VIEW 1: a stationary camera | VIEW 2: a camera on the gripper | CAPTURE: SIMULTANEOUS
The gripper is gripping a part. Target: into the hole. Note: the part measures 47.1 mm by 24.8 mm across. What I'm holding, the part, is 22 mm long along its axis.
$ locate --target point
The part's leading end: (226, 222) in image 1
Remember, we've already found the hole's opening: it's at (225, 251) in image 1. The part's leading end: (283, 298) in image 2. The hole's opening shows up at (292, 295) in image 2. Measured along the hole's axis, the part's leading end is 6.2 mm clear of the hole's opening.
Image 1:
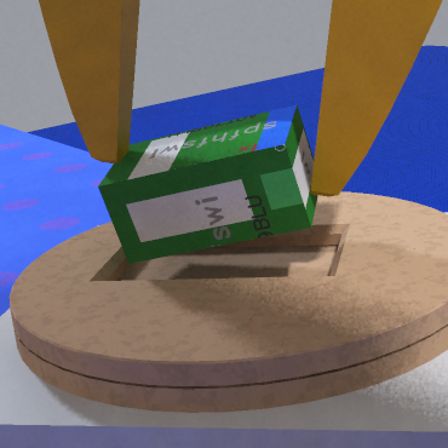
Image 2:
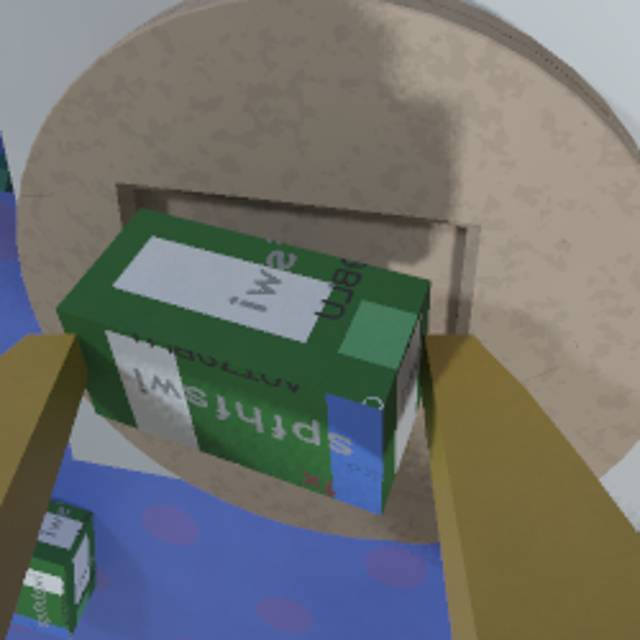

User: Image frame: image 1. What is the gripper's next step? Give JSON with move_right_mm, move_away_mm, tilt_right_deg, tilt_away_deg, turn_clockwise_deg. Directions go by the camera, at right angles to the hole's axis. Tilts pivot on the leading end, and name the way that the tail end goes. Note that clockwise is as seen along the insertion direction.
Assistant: {"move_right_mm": -1.2, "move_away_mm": -4.2, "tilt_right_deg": 12, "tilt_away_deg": 7, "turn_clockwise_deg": 0}
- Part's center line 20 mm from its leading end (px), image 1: (201, 151)
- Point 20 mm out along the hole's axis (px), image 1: (216, 174)
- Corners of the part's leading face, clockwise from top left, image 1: (153, 217), (320, 181), (311, 227), (128, 263)
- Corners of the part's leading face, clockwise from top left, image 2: (141, 207), (431, 280), (425, 388), (167, 312)
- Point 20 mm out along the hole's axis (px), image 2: (259, 381)
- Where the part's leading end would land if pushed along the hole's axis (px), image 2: (292, 274)
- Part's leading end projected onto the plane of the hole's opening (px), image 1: (229, 245)
